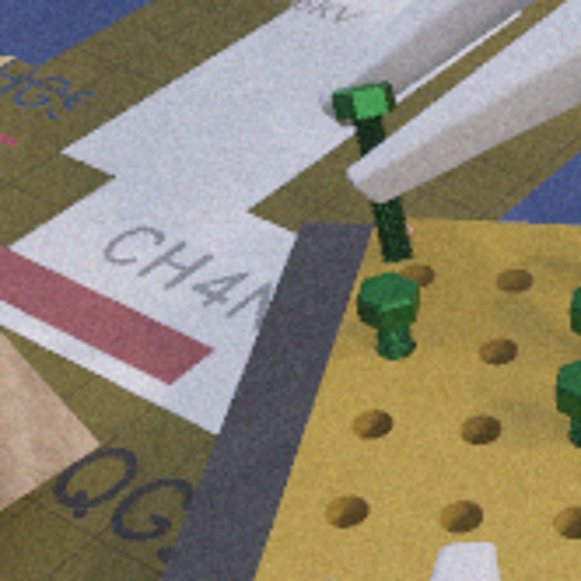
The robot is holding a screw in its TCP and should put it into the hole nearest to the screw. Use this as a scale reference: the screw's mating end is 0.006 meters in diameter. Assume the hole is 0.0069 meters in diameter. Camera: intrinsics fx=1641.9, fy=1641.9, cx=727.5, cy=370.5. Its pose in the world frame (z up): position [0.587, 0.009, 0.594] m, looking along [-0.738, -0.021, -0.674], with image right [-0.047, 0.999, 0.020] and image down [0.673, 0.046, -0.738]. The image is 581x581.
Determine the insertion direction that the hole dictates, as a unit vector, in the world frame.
[0.00, 0.00, -1.00]

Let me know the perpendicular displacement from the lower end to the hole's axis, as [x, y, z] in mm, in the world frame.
[-0.3, 2.7, 0.0]

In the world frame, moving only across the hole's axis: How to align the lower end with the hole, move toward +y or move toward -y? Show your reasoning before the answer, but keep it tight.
Move to the right ≈ 2.7 mm, along [-0.27, 0.96, 0.00]
Move further from the camera ≈ -0.5 mm, along [-0.96, -0.27, 0.00]
y: 2.7 × 0.96 + -0.5 × -0.27 = 2.7 mm
Answer: +y

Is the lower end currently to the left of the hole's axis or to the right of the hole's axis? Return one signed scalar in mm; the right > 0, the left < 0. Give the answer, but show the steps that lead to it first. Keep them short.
Lower end at (398, 259), hole at (416, 276)
Gap along the axis ≈ 3.9 mm
Pushed straight in, it lands at (401, 276)
Its miss has a component of 15.2 px to the left
Scale that way ≈ 5.67 px/mm
Offset = 15.2 / 5.67 = 2.7 mm
Answer: -2.7

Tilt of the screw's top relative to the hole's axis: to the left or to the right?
Left

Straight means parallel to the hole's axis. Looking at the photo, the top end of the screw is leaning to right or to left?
left

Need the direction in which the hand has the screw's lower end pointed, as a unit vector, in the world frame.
[0.45, 0.20, -0.87]

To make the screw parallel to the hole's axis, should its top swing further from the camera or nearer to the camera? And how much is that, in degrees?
Nearer, 29 degrees

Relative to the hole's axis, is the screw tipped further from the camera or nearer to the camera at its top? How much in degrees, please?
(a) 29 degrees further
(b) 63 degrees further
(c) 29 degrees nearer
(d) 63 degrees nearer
a
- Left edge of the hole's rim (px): (397, 278)
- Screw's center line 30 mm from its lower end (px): (361, 91)
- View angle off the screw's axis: 81 degrees
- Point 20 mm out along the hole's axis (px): (403, 185)
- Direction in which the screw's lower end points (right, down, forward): [0.16, 0.95, 0.25]
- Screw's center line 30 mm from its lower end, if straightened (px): (377, 117)
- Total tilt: 29 degrees
